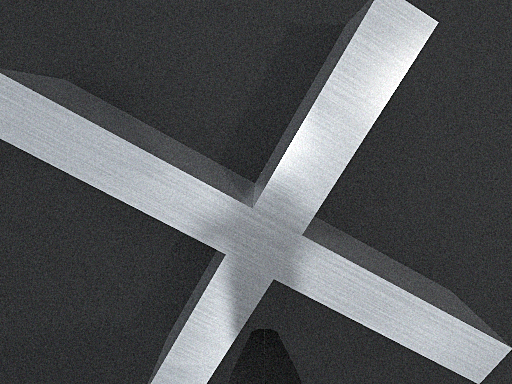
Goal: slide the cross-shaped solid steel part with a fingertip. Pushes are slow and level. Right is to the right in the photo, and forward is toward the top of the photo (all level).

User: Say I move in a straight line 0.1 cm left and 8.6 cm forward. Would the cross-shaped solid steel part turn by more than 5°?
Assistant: Yes

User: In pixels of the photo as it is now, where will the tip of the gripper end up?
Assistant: [264, 79]

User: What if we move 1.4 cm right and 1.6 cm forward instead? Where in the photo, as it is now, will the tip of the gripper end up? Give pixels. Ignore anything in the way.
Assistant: [305, 295]
